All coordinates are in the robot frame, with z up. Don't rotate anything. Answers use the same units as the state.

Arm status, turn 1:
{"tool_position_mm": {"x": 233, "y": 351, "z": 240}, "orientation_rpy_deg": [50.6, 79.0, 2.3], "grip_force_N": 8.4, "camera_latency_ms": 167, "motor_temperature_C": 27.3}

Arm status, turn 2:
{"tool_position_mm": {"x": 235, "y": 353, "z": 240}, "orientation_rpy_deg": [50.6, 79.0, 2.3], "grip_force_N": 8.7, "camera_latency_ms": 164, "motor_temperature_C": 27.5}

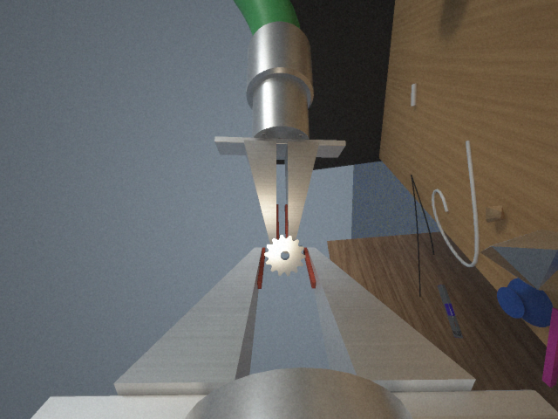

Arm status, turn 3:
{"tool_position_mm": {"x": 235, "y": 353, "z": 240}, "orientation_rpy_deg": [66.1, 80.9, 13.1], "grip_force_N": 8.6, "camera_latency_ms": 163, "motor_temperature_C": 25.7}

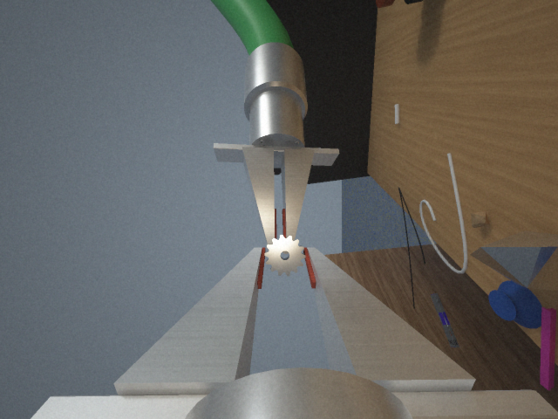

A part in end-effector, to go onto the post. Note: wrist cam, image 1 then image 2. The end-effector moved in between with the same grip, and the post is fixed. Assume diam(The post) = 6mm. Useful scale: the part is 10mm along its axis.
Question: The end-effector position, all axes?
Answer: {"x": 235, "y": 353, "z": 240}
